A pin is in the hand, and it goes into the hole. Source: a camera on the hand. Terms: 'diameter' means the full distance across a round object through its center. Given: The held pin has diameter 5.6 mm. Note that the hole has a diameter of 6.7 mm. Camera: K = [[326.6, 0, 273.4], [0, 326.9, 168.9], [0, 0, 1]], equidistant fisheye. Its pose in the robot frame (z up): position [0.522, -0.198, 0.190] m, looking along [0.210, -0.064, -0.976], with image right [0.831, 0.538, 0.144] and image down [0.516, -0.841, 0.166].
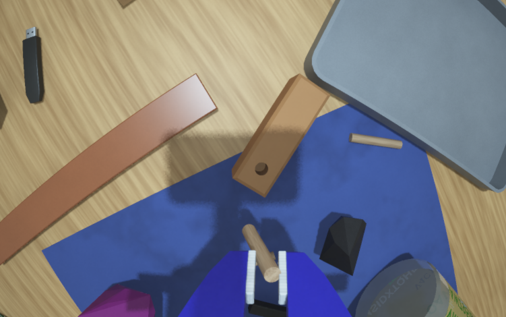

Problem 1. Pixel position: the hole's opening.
(261, 168)

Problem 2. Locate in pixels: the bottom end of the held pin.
(248, 230)

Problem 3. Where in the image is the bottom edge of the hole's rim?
(261, 175)

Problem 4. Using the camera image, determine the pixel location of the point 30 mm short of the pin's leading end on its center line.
(267, 266)

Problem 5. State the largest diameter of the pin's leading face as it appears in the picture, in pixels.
14 px

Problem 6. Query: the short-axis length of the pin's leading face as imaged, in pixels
12 px

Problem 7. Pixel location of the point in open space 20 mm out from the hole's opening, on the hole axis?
(266, 176)

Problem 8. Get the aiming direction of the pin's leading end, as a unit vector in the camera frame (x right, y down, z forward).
[-0.27, -0.22, 0.94]

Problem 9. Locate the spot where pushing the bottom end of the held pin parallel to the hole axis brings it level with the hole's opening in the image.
(243, 206)

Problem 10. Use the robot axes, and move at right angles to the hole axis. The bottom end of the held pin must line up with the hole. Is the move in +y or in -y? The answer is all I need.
+y

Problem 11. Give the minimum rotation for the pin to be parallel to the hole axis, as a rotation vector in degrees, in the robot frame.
[1, -8, 0]

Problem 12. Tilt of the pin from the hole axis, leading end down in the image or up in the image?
Up

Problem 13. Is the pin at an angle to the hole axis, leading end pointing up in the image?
Yes

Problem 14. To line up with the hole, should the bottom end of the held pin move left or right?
Right

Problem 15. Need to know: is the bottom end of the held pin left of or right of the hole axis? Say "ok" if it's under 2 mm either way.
Left

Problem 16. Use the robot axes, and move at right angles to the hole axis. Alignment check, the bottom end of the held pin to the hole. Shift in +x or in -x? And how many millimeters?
-x, 2.7 mm

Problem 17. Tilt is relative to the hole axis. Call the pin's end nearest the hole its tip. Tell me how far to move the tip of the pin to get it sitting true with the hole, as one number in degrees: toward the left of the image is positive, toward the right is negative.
-8°

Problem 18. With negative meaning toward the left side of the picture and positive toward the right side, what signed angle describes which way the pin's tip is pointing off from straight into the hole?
-8°

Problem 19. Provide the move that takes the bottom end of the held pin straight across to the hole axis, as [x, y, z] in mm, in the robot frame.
[-2.7, 21.1, 0.0]

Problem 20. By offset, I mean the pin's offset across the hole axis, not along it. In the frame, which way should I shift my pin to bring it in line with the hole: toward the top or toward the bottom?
top

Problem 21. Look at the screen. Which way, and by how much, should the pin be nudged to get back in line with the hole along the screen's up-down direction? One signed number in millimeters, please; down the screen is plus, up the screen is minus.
-19.2 mm

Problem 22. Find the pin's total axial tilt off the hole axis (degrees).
8°
